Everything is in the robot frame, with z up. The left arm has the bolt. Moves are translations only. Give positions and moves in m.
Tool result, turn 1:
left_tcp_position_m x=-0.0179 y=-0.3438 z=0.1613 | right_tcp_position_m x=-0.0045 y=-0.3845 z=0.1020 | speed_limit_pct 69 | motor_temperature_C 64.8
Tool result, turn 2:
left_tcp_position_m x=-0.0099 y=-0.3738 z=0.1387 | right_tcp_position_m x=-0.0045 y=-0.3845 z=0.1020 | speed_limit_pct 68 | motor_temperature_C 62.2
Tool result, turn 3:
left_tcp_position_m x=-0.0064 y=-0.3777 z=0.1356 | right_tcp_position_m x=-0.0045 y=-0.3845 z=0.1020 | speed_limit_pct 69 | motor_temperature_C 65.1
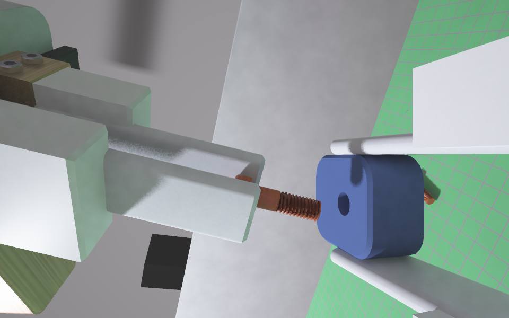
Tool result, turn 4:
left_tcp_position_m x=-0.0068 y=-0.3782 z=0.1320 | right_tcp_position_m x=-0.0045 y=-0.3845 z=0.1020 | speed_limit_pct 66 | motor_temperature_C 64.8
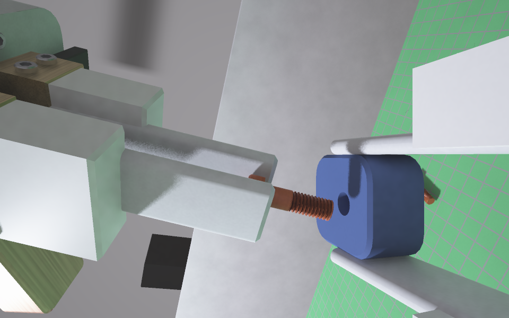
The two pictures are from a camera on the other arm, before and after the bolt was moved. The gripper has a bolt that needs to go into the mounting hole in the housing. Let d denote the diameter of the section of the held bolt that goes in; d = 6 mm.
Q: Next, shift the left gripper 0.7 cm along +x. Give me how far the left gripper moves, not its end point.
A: x=0.0070 y=0.0000 z=0.0000
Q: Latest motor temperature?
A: 64.8 C
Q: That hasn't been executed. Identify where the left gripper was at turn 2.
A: x=-0.0099 y=-0.3738 z=0.1387
